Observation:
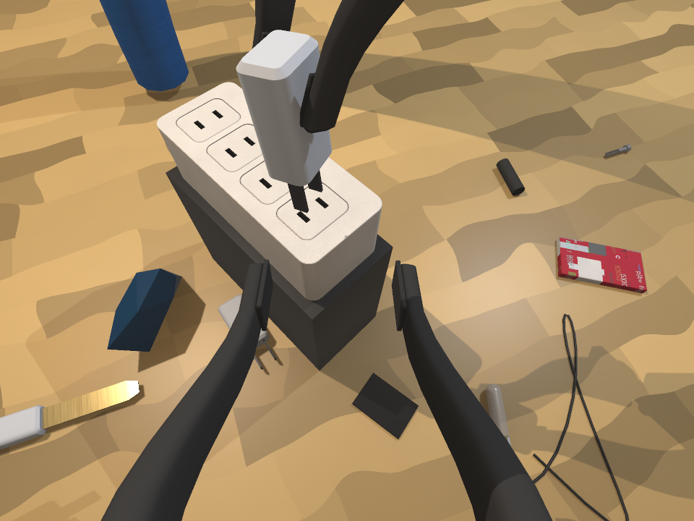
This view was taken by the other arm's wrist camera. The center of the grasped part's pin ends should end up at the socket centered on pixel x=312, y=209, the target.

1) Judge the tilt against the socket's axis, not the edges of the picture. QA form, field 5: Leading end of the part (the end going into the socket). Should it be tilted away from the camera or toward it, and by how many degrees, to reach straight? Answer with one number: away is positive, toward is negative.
7°

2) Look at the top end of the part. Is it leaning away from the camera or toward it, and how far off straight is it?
Away from the camera, 7 degrees

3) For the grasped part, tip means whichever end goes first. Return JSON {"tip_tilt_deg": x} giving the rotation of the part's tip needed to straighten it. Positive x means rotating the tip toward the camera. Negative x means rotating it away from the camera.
{"tip_tilt_deg": -7}

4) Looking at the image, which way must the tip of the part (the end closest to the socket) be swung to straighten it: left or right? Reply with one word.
left

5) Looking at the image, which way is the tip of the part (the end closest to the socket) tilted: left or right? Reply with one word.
right

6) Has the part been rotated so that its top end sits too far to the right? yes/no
no

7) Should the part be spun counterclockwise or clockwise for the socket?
Clockwise

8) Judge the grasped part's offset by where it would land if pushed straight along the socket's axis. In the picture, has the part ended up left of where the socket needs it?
Yes

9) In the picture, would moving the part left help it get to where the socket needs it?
No

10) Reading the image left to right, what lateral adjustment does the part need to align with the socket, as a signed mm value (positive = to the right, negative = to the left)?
+1.4 mm

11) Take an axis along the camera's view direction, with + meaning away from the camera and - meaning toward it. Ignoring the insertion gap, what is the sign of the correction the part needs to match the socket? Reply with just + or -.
+

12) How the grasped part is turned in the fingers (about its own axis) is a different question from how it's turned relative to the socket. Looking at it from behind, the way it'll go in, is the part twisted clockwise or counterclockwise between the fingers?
counterclockwise

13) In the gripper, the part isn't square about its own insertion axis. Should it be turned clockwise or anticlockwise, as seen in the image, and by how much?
clockwise, 25°
